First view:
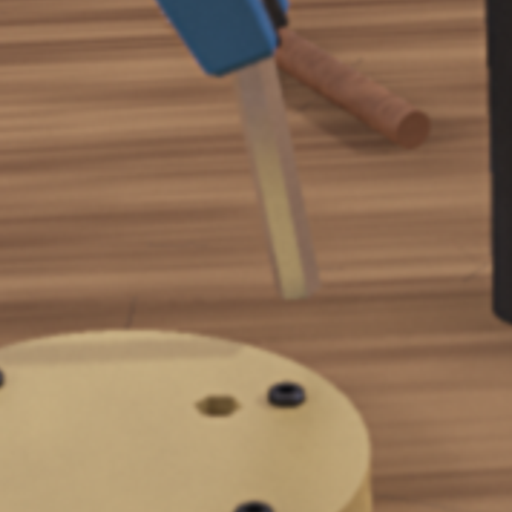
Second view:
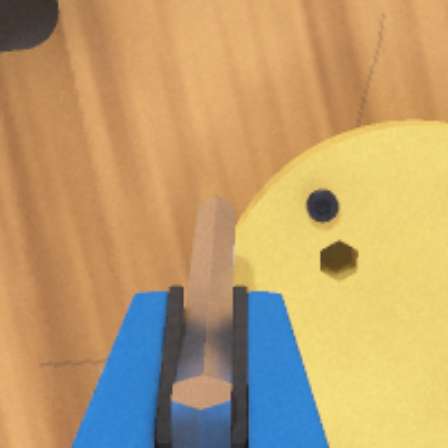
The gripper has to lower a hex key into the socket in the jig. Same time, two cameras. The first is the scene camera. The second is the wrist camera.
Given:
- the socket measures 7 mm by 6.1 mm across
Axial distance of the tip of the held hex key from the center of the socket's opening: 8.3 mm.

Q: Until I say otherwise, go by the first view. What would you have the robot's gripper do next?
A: Swing the hex key's back end 10° right, pivoting on its tip. Move the hex key 11.9 mm left and 18.2 mm to the near side. Then guide it straight in.
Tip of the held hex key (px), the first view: [299, 291]
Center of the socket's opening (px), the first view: [218, 406]
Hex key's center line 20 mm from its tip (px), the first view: [273, 166]
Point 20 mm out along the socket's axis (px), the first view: [214, 275]
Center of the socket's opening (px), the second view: [339, 260]
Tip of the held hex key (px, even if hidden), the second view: [216, 214]
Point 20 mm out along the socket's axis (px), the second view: [350, 291]
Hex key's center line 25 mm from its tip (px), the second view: [212, 279]
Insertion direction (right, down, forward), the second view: [0.02, -0.08, 1.00]
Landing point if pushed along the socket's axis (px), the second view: [219, 205]
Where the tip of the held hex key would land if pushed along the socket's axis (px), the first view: [300, 343]
